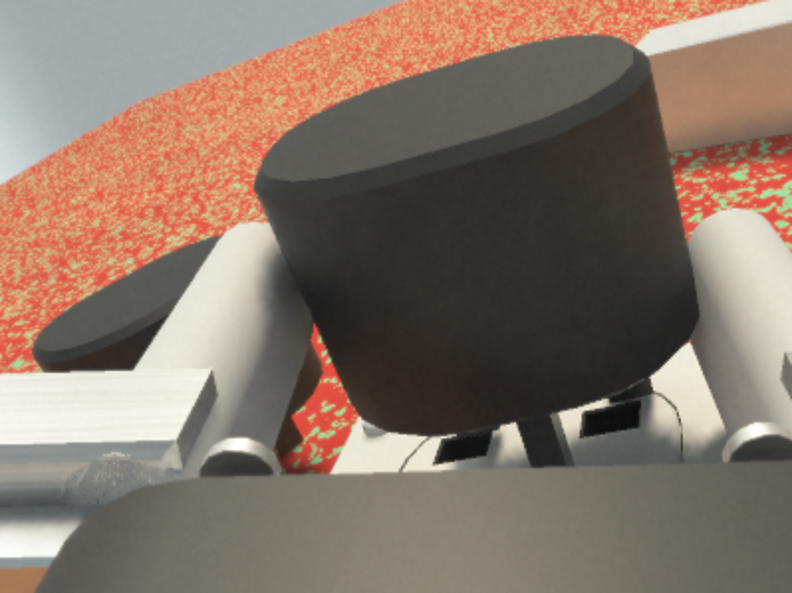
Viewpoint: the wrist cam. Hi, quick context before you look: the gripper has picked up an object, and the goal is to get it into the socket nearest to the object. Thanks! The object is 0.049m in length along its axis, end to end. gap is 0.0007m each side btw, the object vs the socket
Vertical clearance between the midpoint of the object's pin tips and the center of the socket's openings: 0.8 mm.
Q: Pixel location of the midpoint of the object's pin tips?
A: (558, 453)

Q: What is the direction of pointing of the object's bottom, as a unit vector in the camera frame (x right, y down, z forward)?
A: [0.28, 0.85, 0.45]

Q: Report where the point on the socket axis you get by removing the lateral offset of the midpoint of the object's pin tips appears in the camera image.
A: (523, 473)

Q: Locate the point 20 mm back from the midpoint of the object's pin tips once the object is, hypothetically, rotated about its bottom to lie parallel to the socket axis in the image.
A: (508, 327)

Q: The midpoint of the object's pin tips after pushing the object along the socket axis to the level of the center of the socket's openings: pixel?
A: (560, 458)

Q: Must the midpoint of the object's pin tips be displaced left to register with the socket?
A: Yes

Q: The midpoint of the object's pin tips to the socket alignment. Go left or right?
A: Left

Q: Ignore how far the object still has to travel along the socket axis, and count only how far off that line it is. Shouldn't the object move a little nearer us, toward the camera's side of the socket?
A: Yes

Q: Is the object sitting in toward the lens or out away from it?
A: out

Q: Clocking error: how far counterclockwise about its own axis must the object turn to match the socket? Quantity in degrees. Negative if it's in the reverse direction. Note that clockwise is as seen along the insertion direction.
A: -9.2

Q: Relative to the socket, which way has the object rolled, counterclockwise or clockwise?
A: Counterclockwise

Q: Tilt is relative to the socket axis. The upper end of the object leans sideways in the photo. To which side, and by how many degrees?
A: Right, 3.0°

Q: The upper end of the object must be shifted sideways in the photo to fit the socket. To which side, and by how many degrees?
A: Left, 3.0°

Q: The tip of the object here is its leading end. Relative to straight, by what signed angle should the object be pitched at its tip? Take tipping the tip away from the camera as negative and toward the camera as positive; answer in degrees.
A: +3.6°
